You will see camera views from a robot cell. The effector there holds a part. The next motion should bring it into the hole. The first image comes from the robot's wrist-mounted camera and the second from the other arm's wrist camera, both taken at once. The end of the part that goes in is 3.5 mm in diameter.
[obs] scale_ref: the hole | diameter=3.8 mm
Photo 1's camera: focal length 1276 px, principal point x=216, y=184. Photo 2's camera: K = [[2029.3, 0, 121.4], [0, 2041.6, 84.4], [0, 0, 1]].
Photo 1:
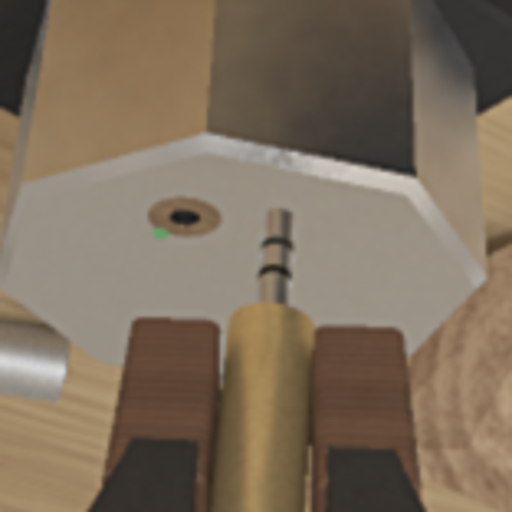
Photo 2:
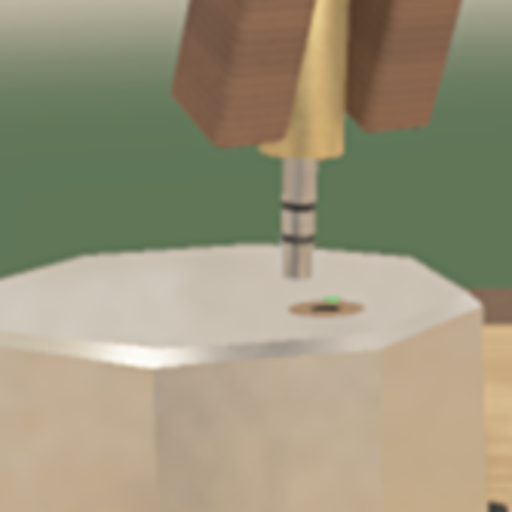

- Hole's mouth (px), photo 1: x=184, y=217
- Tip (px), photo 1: x=279, y=214
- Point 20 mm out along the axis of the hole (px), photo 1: x=172, y=371
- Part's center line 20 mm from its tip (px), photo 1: x=267, y=379
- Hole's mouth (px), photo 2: x=326, y=308
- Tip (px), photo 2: x=296, y=279
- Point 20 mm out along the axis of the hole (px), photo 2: x=321, y=137
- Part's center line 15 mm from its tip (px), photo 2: x=301, y=141
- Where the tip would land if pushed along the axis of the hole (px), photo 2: x=298, y=342
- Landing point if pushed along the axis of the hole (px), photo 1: x=281, y=161
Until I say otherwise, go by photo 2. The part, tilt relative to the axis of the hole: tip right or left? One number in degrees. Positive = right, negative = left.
-4
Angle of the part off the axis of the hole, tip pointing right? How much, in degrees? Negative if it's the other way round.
-4
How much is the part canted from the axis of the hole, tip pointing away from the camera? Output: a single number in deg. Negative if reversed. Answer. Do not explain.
2
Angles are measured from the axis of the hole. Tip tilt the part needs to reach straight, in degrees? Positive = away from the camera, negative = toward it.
-2°
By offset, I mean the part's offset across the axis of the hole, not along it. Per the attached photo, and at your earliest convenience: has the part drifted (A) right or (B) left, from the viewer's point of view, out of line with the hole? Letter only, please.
B
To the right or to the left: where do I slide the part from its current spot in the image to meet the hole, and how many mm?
To the right, 3.3 mm
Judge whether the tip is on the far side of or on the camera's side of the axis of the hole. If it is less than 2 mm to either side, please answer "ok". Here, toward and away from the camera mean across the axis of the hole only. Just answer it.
Camera's side
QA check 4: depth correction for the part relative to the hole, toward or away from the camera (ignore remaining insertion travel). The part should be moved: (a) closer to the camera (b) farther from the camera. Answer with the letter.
b
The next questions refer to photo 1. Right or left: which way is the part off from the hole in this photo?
It's off to the right.
